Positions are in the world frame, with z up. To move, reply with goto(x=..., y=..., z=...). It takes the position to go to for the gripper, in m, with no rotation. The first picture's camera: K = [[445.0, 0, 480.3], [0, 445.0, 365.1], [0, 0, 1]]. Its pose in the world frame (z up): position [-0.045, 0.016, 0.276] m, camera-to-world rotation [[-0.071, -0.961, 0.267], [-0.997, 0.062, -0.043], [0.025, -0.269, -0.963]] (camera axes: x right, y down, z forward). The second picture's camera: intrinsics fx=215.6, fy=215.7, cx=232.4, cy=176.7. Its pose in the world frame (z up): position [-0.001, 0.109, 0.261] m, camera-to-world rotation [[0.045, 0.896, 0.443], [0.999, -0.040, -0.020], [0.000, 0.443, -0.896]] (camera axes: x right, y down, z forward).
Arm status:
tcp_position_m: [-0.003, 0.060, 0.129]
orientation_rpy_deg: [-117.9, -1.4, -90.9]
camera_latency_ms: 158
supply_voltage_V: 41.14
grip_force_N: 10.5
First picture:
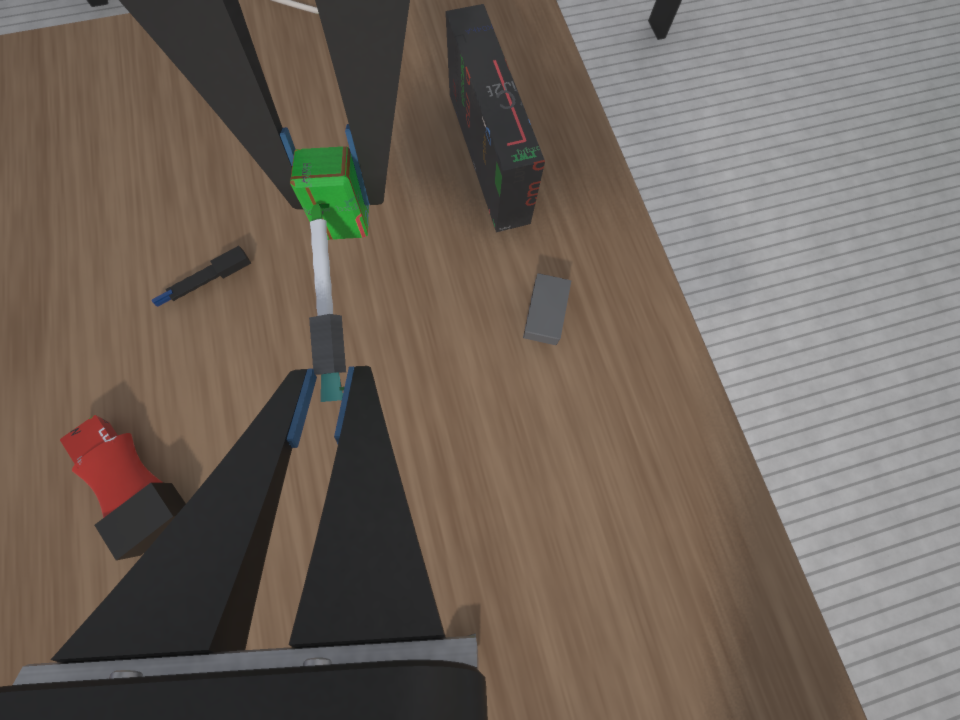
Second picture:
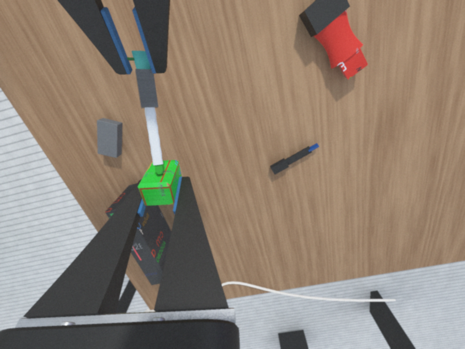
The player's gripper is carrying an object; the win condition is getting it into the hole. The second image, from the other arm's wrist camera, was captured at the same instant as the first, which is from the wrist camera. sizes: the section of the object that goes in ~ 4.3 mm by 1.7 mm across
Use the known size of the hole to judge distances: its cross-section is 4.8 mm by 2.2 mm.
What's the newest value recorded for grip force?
10.5 N

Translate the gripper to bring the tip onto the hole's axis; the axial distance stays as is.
goto(x=-0.003, y=0.059, z=0.126)
